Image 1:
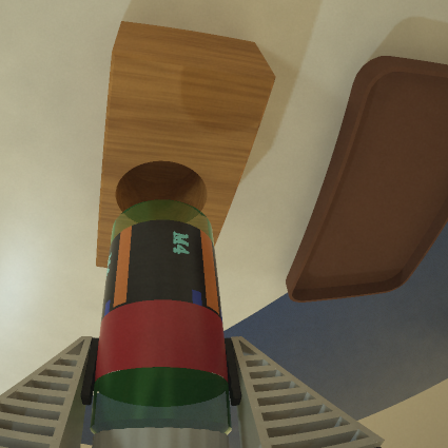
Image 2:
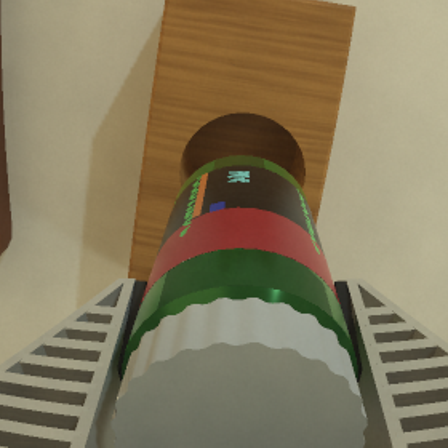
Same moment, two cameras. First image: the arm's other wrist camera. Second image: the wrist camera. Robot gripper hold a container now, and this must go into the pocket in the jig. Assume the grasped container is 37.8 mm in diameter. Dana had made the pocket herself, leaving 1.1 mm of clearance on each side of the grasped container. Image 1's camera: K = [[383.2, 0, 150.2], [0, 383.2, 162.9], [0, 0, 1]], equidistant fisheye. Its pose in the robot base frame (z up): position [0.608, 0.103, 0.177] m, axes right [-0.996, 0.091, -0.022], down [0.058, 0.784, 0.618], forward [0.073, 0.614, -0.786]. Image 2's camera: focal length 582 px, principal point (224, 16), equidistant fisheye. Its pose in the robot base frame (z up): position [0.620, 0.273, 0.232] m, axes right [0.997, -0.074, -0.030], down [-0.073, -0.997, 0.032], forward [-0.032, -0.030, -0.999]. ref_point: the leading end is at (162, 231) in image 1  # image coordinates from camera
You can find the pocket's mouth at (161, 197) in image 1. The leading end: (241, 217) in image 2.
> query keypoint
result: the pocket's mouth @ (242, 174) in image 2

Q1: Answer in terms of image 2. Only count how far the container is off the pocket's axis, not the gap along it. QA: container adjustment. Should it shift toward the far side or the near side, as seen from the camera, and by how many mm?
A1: Near side, 5.2 mm

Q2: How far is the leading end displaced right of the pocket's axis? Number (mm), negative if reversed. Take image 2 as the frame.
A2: -0.4
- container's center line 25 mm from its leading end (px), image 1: (162, 286)
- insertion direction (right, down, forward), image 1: [0.02, -0.62, 0.79]
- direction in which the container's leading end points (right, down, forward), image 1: [0.02, -0.62, 0.79]
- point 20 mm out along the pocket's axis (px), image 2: (242, 194)
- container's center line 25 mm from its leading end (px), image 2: (240, 255)
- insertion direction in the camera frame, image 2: [0.03, -0.03, 1.00]
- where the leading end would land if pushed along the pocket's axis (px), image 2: (241, 189)
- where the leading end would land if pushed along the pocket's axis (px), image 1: (162, 188)
